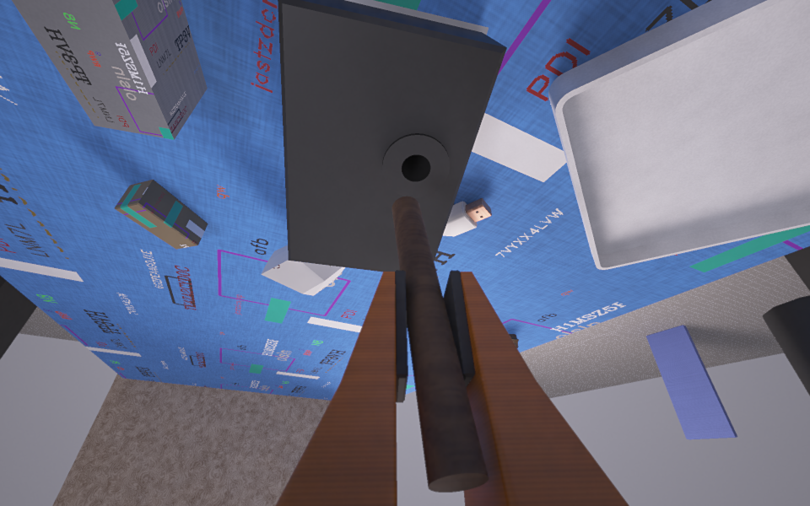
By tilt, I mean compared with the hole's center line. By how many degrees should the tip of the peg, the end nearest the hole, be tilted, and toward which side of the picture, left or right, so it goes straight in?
4° to the right
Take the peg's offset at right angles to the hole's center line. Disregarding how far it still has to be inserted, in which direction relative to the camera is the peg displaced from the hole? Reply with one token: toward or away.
toward
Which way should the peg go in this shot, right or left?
It should go right.
